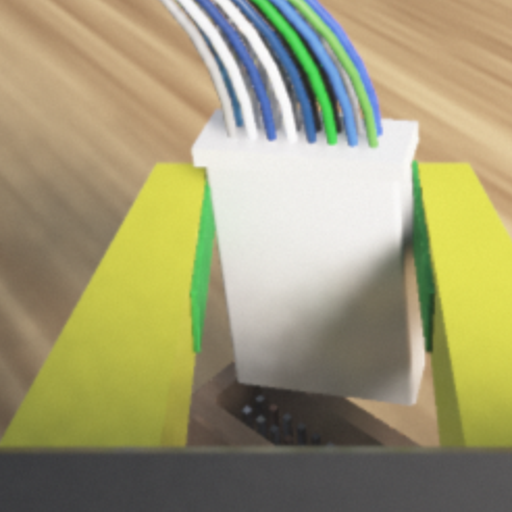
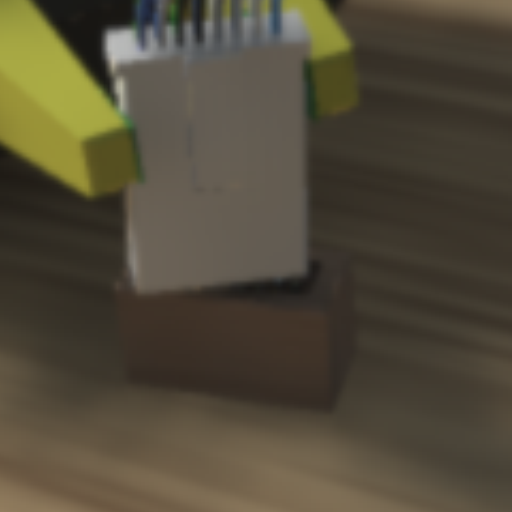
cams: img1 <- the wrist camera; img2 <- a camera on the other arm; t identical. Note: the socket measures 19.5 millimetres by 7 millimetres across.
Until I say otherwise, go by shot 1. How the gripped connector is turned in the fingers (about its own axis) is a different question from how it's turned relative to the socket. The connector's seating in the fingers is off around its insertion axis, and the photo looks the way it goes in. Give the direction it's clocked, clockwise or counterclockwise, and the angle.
clockwise, 15°
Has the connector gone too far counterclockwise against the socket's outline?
Yes
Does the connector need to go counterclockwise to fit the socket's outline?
No
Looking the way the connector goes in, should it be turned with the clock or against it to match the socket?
With it
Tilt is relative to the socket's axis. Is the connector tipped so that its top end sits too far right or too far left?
left
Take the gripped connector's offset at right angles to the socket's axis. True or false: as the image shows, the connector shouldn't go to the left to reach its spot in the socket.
False
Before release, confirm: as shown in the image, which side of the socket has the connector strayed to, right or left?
Right
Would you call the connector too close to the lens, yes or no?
No
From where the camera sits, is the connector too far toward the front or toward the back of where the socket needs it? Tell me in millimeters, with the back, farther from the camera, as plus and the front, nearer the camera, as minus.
+3.6 mm
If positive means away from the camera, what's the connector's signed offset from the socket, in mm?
+3.6 mm
